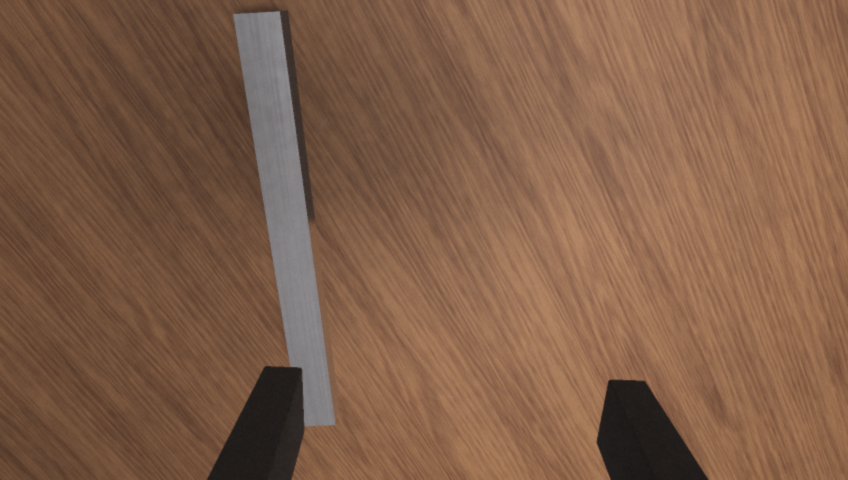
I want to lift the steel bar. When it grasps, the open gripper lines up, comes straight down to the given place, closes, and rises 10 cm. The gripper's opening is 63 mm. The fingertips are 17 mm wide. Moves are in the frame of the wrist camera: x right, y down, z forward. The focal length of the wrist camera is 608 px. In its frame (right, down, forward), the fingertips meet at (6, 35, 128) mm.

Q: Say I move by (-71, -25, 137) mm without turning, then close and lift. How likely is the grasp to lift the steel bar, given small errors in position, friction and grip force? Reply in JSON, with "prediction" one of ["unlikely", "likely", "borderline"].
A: {"prediction": "unlikely"}

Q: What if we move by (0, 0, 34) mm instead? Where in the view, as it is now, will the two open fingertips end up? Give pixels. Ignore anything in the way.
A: (329, 366) and (564, 375)

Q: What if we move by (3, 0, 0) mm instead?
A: (319, 399) and (617, 410)

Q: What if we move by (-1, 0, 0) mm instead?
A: (301, 401) and (599, 412)

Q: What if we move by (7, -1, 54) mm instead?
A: (364, 349) and (574, 358)

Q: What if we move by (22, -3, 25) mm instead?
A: (412, 362) and (661, 371)

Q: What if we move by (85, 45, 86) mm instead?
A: (595, 465) and (773, 471)
